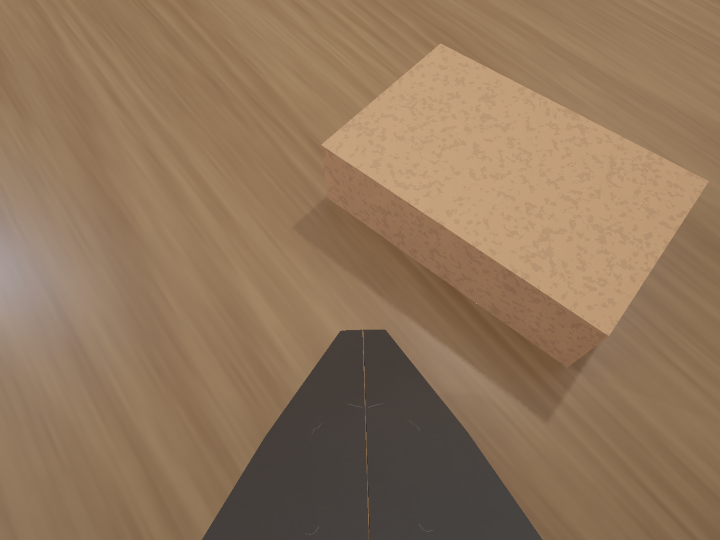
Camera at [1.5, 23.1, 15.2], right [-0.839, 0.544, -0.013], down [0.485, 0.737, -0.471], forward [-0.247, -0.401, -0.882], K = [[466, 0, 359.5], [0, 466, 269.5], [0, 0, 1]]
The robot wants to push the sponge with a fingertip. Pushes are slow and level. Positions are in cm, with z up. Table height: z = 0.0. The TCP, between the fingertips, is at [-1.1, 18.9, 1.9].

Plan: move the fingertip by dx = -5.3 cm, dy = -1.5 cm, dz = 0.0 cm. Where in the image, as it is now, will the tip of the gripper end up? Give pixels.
[468, 220]

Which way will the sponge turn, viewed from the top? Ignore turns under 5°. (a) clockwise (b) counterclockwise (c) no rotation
c

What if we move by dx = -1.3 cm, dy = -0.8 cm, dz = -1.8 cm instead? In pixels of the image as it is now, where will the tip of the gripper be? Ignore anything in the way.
[381, 317]

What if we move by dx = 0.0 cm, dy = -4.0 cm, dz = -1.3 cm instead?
[302, 260]
